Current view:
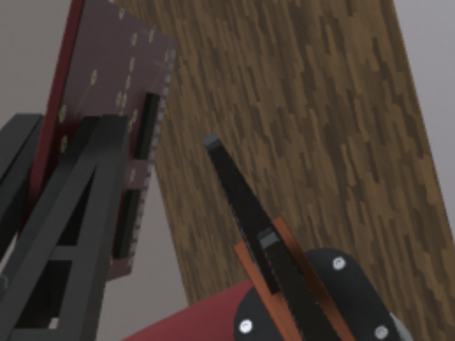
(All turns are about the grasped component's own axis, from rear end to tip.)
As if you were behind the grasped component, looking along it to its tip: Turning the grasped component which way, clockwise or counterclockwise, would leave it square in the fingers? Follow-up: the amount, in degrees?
counterclockwise, 6°
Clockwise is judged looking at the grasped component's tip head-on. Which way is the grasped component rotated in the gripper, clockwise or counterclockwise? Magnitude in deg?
counterclockwise, 6°
